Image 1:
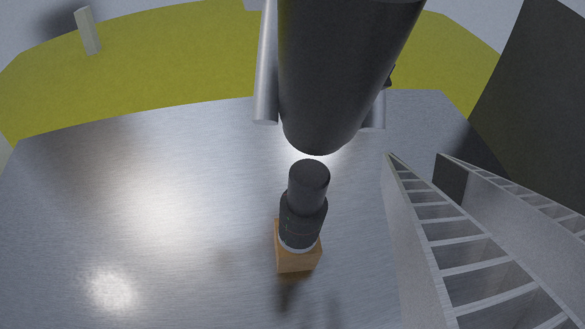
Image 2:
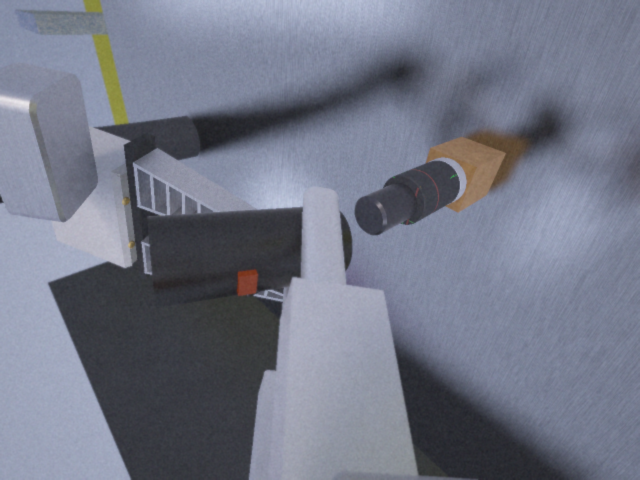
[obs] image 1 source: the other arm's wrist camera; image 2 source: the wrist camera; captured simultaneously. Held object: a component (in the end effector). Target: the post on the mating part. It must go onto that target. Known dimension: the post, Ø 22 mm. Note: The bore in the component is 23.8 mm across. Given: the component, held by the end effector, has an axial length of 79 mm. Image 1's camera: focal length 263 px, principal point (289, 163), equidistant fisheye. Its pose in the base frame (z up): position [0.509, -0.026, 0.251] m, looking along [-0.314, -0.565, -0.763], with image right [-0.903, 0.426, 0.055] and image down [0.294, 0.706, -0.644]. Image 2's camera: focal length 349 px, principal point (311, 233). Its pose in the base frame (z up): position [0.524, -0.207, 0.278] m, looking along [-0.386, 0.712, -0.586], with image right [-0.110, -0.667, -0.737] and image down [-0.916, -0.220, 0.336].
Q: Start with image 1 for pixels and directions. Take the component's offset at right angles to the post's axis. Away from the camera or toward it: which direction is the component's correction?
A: Toward the camera.
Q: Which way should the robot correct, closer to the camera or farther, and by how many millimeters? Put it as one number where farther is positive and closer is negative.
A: -4.6 mm
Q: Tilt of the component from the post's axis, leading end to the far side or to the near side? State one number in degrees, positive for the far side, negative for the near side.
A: +20
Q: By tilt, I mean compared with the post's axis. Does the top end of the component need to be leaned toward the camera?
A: No
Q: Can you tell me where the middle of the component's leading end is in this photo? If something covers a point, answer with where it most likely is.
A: (316, 124)
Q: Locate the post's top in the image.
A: (310, 172)
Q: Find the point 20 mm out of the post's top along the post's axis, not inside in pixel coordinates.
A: (315, 145)
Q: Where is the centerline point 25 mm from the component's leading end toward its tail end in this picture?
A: (324, 92)
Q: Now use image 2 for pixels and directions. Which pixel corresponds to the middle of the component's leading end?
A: (336, 241)
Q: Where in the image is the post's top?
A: (368, 216)
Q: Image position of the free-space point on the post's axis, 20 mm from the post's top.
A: (342, 229)
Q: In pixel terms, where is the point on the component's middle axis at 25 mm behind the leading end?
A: (286, 246)
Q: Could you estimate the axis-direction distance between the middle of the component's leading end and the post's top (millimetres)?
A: 28.8
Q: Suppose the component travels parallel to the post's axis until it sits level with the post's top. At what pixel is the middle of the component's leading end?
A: (374, 221)
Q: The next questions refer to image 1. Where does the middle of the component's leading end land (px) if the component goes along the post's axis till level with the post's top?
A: (309, 165)
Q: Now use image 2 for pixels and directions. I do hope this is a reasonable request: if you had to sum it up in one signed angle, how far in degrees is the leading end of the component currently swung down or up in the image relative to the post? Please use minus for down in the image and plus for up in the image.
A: -18°
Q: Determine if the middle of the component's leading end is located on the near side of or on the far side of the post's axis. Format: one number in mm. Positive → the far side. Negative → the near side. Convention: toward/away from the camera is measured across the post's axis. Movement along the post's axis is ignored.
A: -2.8
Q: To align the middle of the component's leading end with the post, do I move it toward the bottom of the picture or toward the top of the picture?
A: Up
